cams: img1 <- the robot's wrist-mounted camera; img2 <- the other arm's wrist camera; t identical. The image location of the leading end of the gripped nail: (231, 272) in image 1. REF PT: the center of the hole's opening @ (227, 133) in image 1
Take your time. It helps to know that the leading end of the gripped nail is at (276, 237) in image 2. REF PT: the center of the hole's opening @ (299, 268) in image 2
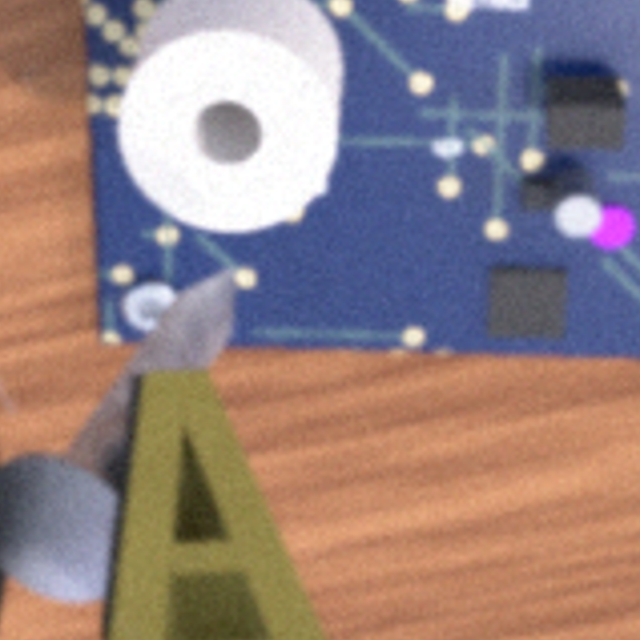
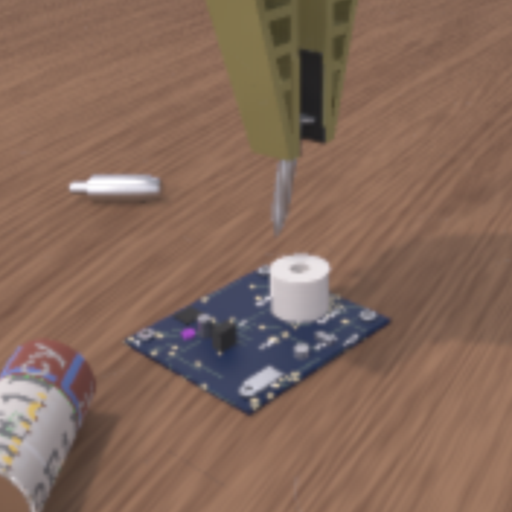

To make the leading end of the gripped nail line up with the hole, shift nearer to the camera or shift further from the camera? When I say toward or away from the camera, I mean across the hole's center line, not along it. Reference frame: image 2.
nearer

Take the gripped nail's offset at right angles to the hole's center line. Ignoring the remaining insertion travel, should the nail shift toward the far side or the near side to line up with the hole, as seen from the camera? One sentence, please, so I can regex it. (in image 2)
It should shift toward the near side.

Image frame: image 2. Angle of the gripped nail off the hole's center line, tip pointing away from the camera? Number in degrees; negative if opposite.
-10.0

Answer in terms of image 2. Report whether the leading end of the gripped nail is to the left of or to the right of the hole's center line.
left

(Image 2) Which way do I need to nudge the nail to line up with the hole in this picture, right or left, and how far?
Right, 7 mm

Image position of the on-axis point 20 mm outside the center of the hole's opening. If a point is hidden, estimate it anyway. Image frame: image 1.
(206, 239)

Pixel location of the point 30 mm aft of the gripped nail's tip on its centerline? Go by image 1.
(106, 457)

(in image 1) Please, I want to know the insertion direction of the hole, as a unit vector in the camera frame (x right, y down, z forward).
[0.04, -0.47, 0.88]

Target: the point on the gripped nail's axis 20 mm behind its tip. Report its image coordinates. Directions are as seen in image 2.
(285, 177)

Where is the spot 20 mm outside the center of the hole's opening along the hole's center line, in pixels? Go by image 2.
(299, 211)

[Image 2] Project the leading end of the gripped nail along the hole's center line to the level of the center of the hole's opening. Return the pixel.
(277, 260)

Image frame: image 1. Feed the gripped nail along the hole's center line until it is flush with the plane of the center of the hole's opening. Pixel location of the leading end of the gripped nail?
(239, 227)
